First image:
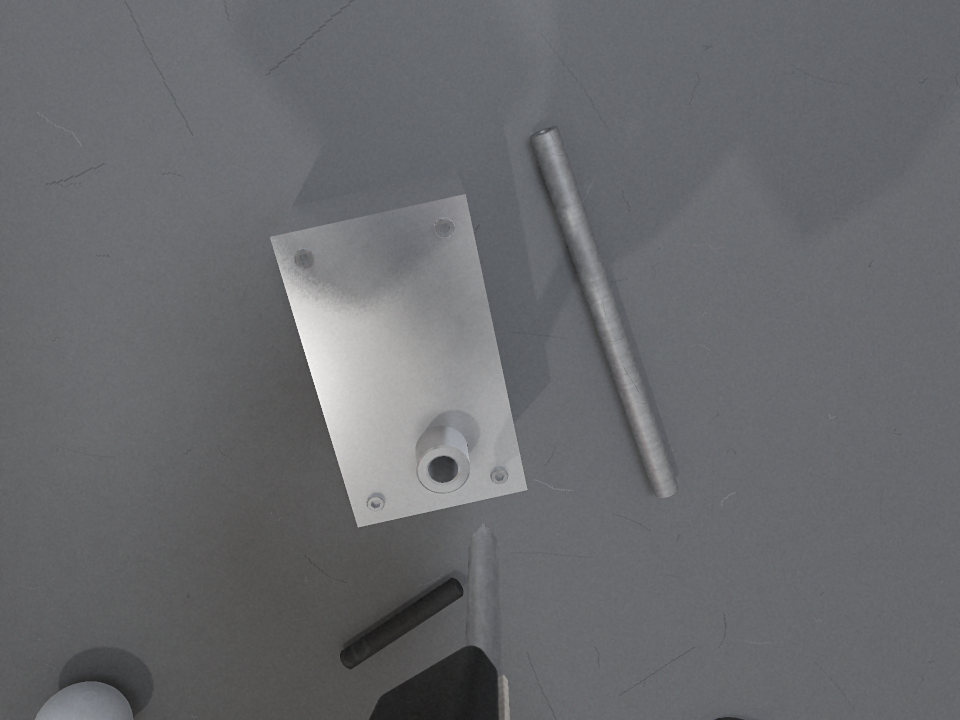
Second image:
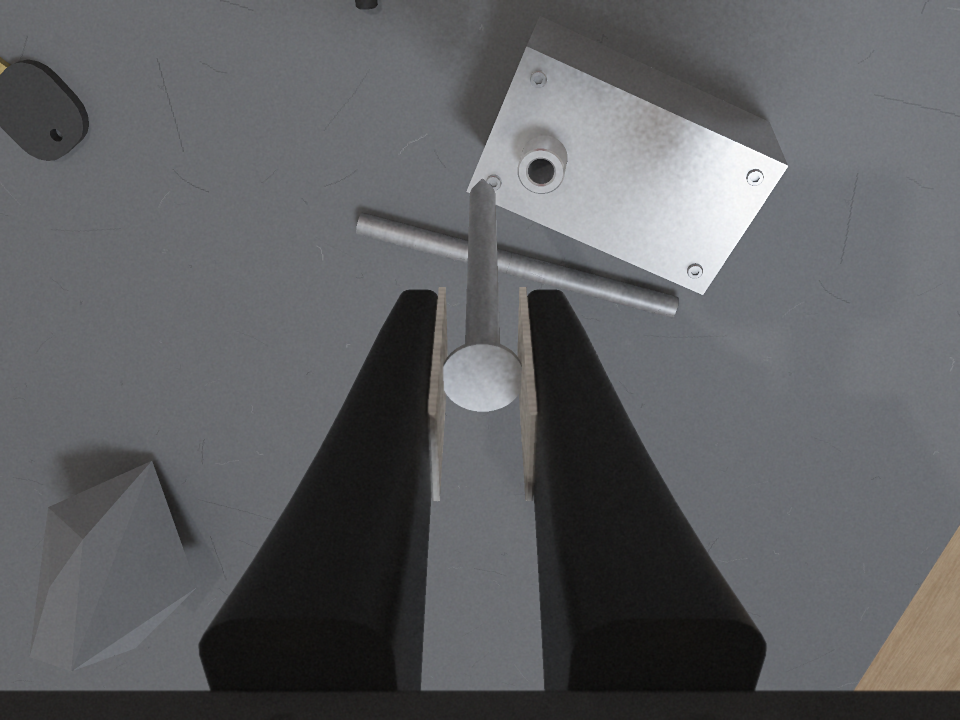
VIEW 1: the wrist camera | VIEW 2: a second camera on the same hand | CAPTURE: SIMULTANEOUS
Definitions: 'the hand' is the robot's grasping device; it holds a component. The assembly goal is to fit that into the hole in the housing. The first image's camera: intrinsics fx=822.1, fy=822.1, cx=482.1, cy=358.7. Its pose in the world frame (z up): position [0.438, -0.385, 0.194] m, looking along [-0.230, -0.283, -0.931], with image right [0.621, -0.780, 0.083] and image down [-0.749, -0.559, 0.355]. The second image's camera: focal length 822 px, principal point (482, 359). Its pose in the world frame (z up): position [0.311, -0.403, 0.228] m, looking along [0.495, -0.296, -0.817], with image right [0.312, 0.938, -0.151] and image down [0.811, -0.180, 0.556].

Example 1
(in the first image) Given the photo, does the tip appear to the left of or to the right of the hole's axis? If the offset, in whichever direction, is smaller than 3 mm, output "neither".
Right
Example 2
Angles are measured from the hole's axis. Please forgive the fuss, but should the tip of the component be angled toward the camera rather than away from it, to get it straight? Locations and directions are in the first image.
Yes
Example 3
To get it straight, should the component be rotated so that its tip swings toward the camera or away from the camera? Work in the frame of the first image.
Toward the camera
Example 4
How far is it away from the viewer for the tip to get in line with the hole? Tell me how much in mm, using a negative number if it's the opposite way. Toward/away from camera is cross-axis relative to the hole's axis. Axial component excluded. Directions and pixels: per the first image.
-11
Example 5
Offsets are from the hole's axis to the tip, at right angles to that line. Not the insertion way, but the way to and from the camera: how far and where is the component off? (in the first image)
11 mm too far from the camera
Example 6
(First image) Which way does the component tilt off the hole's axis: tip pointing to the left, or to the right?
Right
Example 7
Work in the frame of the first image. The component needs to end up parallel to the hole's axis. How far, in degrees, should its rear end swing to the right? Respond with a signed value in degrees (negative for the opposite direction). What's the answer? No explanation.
4
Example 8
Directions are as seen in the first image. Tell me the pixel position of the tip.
(483, 525)
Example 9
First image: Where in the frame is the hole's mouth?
(443, 470)
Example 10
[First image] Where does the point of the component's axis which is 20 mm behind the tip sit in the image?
(483, 572)
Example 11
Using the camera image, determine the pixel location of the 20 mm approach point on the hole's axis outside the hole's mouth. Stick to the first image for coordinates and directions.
(447, 522)
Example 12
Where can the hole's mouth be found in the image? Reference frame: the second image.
(540, 172)
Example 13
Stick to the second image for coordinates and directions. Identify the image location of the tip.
(482, 180)
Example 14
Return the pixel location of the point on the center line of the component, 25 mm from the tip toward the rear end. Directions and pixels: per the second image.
(482, 226)
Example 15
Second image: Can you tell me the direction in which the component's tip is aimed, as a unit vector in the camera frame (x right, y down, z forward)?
[0.00, -0.56, 0.83]
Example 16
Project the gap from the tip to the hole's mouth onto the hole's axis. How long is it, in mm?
5 mm
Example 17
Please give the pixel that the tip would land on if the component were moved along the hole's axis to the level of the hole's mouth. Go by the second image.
(485, 172)
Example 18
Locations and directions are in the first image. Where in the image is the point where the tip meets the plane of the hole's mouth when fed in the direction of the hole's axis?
(481, 513)
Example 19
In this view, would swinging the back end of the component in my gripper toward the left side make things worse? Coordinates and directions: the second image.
No
